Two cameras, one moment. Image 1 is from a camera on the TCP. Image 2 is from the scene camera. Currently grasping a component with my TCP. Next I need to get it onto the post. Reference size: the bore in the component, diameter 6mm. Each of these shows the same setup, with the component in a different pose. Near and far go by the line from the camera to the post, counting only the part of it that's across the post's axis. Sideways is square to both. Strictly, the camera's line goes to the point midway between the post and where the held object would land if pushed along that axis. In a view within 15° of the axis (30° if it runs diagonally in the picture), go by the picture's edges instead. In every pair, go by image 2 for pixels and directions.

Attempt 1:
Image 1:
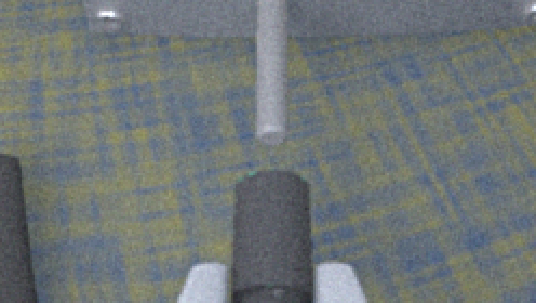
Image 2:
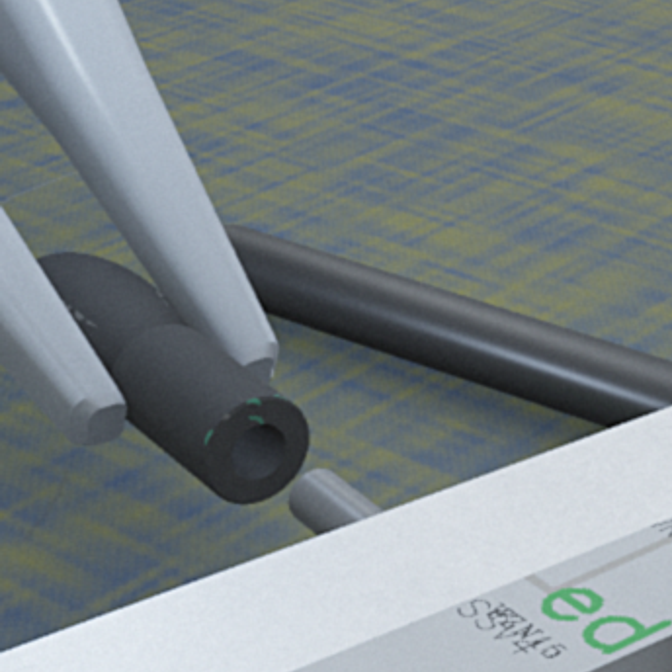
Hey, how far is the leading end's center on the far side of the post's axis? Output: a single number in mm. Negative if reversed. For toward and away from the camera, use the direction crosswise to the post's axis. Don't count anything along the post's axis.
0
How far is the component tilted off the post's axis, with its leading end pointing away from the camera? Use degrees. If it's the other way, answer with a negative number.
0
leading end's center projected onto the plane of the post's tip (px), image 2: (310, 492)
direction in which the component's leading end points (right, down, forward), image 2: [0.66, 0.39, -0.64]

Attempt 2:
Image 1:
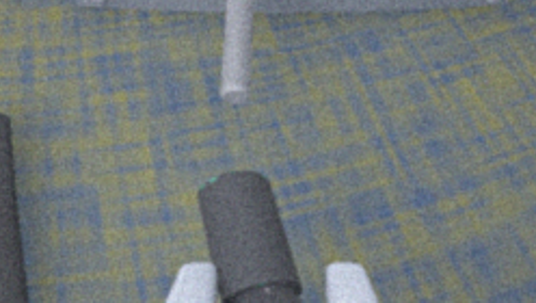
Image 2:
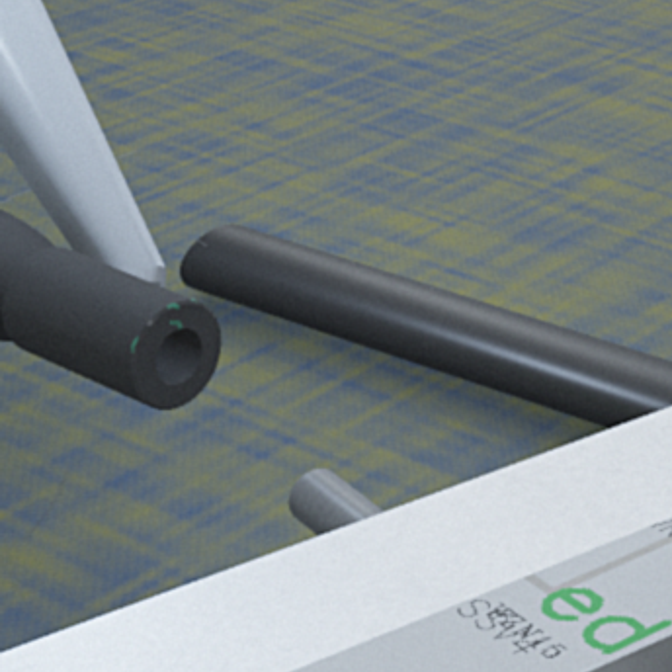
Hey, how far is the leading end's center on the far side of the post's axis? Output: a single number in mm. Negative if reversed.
-5
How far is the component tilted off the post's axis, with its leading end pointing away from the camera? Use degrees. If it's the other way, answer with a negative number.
9
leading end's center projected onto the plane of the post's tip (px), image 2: (298, 447)
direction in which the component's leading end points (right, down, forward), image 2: [0.82, 0.31, -0.47]

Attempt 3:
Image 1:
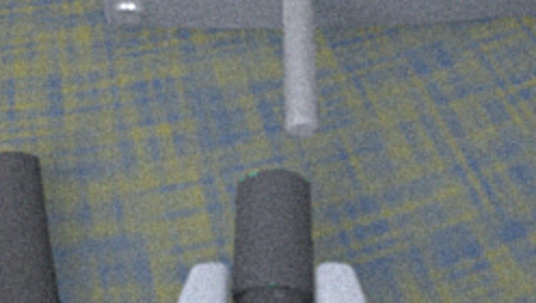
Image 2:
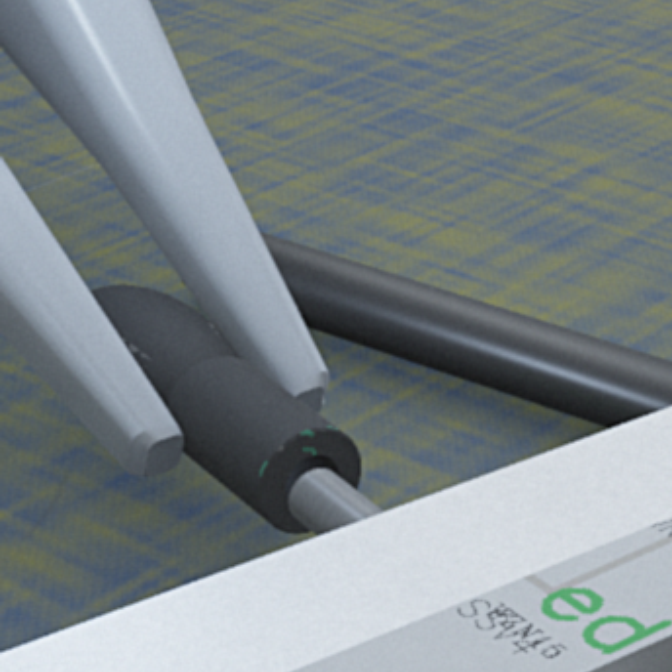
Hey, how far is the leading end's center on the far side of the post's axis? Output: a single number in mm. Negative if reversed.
6
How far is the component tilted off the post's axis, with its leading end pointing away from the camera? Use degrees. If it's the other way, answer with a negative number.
-1
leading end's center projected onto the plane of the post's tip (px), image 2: (355, 516)
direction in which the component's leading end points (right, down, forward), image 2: [0.66, 0.39, -0.64]

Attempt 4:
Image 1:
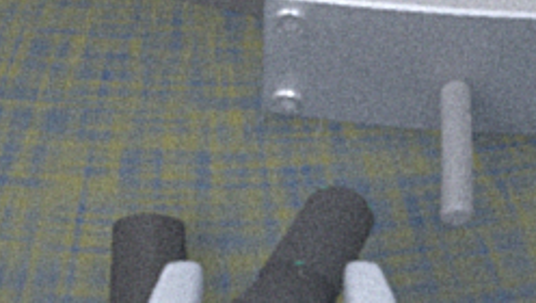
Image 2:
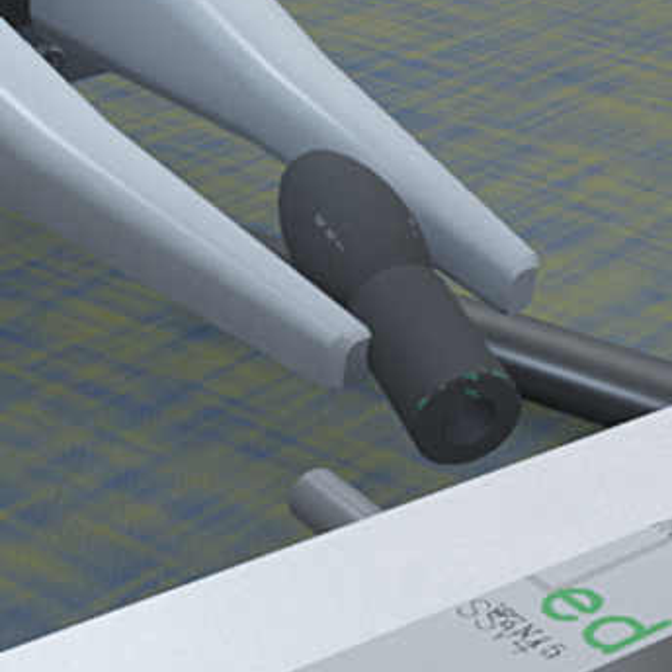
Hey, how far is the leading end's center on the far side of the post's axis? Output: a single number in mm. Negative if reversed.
12
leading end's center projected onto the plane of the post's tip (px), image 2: (478, 427)
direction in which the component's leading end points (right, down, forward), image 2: [0.48, 0.60, -0.64]

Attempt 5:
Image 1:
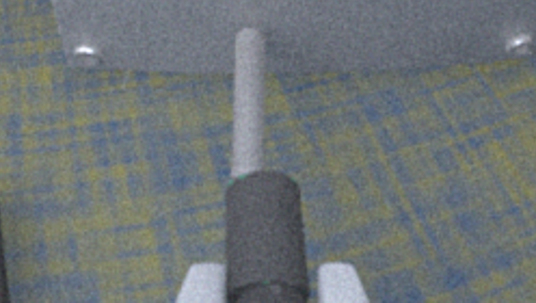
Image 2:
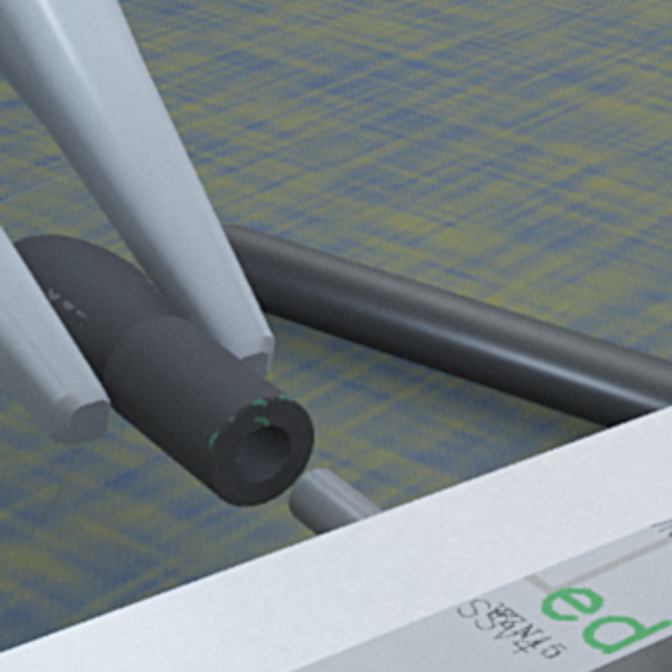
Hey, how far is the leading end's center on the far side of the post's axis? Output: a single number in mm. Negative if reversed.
-4
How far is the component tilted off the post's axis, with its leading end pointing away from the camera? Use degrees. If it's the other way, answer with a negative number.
4
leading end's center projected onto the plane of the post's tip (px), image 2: (285, 471)
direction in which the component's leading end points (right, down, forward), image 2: [0.69, 0.42, -0.59]
